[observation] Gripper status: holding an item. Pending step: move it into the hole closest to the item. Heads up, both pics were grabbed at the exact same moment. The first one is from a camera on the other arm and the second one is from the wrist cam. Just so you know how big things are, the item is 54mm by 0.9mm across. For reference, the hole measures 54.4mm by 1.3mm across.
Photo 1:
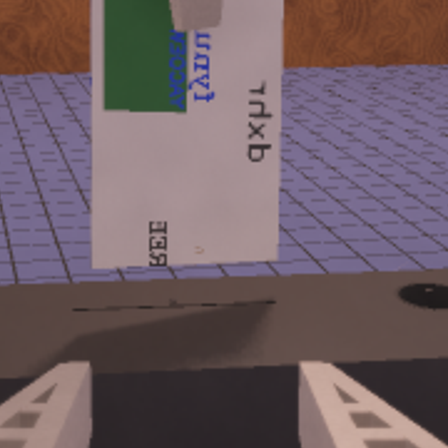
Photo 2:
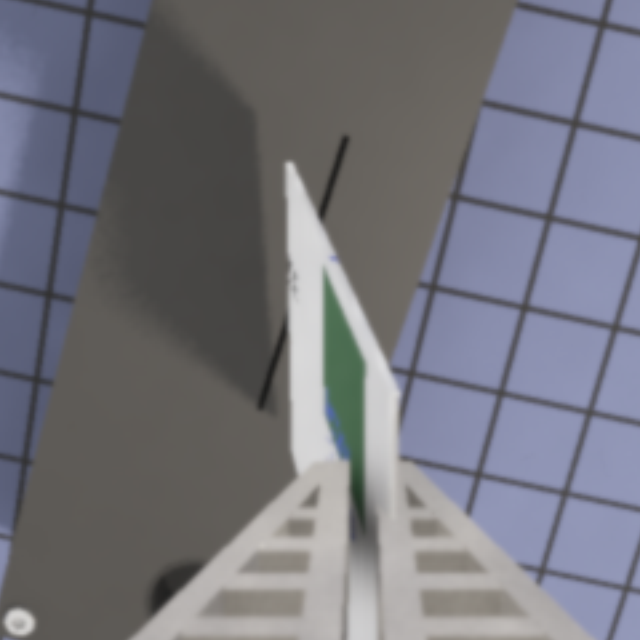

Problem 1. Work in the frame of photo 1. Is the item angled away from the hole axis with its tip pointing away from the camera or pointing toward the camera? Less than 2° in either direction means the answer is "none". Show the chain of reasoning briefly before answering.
If it were straight, the item would be seen about 70° from end-on
It's seen about 83° from end-on
Its tail end leans 83 - 70 = 13° away from the camera, so its tip points toward the camera
=> Toward
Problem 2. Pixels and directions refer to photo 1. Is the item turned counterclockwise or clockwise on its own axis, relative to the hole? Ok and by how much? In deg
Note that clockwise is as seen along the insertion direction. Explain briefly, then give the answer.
Across its tip, its midline runs from (96, 268) to (272, 260)
Matched to the hole, that would run from (90, 265) to (283, 264)
So it's rolled about 18° counterclockwise
=> Counterclockwise, 18°
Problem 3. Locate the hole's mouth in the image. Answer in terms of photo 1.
(175, 306)
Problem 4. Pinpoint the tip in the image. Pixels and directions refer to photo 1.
(188, 264)
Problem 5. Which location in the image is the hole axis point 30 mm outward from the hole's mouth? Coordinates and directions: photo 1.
(176, 197)
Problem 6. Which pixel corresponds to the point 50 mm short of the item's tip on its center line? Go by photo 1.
(190, 71)
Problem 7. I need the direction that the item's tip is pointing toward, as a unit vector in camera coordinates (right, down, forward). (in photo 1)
[-0.01, 0.99, 0.11]
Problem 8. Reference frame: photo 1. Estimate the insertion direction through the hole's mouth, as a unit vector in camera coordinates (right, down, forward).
[-0.02, 0.94, 0.34]
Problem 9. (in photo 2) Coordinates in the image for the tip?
(292, 314)
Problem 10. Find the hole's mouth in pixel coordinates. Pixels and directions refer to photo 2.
(301, 278)
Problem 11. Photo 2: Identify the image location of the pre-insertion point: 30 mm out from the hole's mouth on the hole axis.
(286, 328)
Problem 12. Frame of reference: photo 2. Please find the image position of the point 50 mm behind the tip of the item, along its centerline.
(338, 454)
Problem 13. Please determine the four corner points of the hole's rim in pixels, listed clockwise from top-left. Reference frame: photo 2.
(341, 140), (348, 142), (264, 406), (257, 404)
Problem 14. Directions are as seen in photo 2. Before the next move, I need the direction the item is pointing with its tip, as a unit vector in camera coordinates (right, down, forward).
[-0.18, -0.40, 0.90]
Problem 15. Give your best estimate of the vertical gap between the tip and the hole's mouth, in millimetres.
11.5 mm
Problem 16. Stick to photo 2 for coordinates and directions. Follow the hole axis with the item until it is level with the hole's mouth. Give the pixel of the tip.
(297, 295)
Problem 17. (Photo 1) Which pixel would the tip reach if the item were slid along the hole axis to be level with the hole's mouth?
(187, 305)
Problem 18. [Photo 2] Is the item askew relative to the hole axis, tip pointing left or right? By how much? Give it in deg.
Left, 13°
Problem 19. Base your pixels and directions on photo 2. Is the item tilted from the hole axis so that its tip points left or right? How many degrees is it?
Left, 13°
